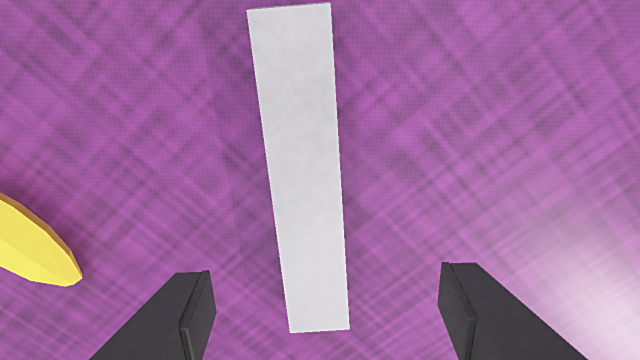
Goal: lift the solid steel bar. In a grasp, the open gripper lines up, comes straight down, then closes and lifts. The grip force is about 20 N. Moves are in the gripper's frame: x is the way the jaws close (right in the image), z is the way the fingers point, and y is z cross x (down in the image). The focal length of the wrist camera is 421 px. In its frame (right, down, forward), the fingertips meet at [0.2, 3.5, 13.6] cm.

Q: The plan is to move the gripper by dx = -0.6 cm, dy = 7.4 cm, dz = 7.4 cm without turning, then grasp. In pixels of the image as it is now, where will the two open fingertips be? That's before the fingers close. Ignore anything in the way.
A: [251, 311] and [382, 306]

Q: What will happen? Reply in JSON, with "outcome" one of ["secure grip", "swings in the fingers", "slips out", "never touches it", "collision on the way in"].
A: {"outcome": "swings in the fingers"}

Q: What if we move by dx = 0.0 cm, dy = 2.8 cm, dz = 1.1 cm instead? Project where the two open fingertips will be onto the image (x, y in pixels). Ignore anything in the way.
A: [230, 332] and [425, 325]

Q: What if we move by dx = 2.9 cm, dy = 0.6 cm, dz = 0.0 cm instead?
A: [305, 303] and [526, 296]
